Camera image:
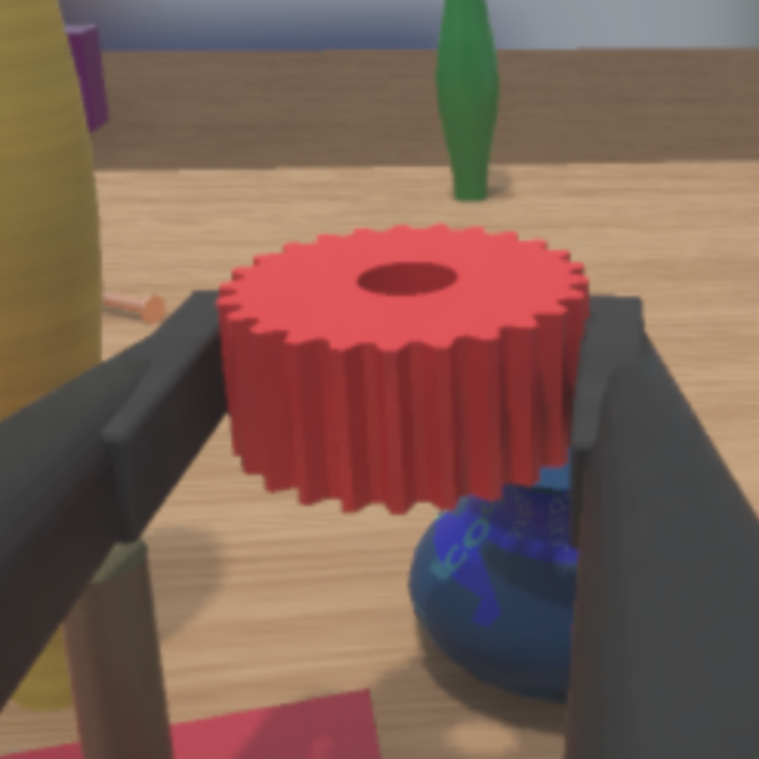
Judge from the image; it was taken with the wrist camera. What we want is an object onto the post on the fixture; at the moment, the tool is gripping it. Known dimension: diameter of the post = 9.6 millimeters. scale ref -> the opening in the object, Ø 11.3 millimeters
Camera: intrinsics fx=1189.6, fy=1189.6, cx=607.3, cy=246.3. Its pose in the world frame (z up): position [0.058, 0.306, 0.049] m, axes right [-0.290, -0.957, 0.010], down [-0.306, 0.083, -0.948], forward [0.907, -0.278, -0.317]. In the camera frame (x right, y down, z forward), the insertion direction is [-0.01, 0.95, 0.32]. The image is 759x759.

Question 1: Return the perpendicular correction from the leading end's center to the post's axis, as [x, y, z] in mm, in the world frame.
[-4.2, 34.7, 0.0]
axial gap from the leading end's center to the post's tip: 9.2 mm
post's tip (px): (100, 557)
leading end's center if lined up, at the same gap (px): (89, 481)
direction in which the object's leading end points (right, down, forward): [-0.01, 0.95, 0.32]
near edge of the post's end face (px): (96, 582)
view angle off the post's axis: 59.4°

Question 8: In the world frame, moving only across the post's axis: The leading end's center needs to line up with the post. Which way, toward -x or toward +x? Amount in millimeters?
-x, 4.2 mm
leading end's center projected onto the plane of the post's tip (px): (417, 492)

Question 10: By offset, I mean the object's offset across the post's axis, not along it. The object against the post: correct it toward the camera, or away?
toward the camera
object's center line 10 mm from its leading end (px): (410, 343)
